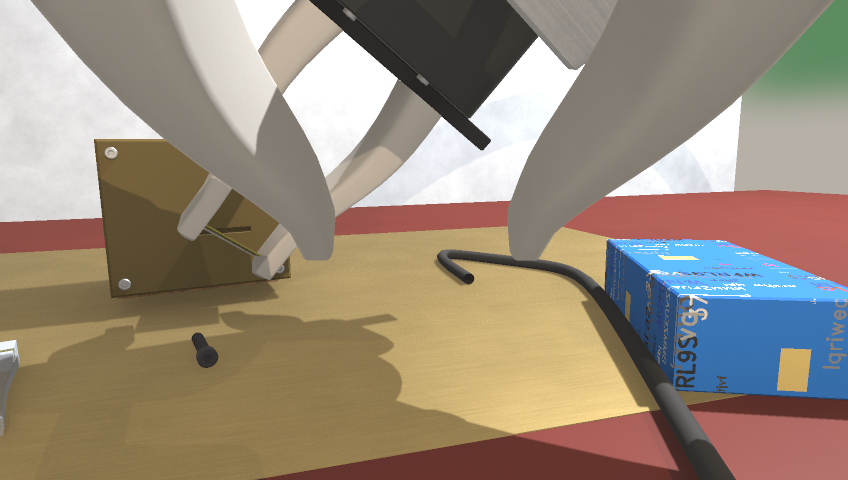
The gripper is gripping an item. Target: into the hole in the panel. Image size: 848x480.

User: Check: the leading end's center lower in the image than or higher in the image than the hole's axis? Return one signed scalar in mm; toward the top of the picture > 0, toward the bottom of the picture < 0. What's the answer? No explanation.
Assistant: -3.9
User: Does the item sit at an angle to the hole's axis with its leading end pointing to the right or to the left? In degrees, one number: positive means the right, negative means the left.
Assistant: -0.8
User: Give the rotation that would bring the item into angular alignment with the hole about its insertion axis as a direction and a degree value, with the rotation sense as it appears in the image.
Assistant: anticlockwise 35.1 deg
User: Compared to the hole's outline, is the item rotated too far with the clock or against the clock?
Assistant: with
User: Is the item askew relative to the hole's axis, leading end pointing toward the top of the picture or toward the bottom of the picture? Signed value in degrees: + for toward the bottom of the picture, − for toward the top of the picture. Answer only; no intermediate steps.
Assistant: 7.6
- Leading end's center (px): (225, 239)
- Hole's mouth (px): (220, 231)
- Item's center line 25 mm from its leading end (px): (232, 240)
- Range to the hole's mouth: 24.2 cm
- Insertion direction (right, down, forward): [-0.44, -0.14, 0.89]
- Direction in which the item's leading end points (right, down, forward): [-0.45, 0.00, 0.90]
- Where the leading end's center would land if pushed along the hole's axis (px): (224, 239)
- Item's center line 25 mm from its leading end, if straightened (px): (232, 248)
